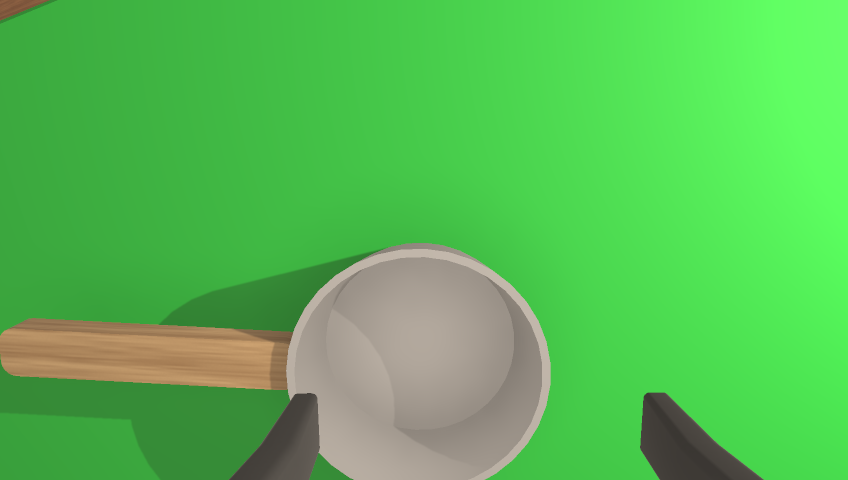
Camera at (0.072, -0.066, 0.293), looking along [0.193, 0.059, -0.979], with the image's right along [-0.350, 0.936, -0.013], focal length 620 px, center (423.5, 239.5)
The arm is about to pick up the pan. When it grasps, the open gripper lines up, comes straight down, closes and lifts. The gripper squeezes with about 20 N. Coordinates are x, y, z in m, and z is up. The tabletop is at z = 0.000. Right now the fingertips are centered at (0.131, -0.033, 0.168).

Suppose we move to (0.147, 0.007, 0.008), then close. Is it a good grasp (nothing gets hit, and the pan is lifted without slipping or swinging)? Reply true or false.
false

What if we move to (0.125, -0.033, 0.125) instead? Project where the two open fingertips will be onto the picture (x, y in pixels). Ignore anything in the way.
(350, 335) and (600, 334)

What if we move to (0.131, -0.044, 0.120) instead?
(311, 332) and (553, 331)
